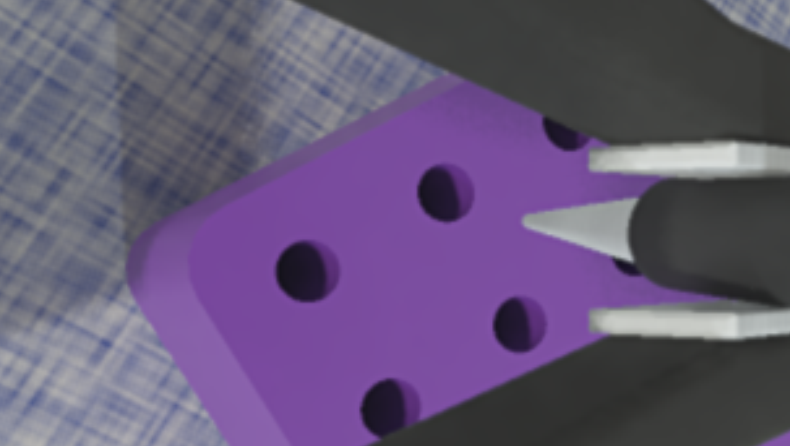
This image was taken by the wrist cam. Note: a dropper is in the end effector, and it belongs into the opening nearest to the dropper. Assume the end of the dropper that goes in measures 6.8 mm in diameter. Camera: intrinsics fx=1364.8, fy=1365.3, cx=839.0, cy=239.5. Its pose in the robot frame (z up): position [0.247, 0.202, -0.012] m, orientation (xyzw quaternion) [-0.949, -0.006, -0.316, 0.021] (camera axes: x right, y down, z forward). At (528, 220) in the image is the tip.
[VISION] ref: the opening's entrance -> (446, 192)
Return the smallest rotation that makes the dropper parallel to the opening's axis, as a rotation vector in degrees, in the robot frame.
[-5, 3, 0]
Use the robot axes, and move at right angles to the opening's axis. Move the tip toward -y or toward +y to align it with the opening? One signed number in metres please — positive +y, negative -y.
0.005
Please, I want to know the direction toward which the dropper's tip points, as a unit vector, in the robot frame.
[0.05, 0.08, -1.00]
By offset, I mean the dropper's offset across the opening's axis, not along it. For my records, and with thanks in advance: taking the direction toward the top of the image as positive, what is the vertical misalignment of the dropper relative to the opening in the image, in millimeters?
-4 mm
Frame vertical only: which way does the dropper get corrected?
Toward the top
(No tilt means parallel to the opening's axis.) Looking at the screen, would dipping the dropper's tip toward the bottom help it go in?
Yes
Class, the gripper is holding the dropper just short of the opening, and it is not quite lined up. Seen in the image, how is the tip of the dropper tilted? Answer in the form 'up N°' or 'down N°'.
up 4°
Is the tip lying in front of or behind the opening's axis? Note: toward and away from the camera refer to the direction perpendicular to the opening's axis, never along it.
In front
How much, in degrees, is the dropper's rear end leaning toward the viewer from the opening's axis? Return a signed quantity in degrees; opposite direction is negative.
3
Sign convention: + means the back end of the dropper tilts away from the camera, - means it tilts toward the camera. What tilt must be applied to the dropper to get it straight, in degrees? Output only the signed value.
+3
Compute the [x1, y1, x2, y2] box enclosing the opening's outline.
[417, 163, 474, 222]
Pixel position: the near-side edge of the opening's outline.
(417, 196)
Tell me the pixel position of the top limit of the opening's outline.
(441, 163)
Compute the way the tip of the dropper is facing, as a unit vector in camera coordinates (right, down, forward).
[-0.56, -0.04, 0.83]
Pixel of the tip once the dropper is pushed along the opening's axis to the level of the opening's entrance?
(415, 233)
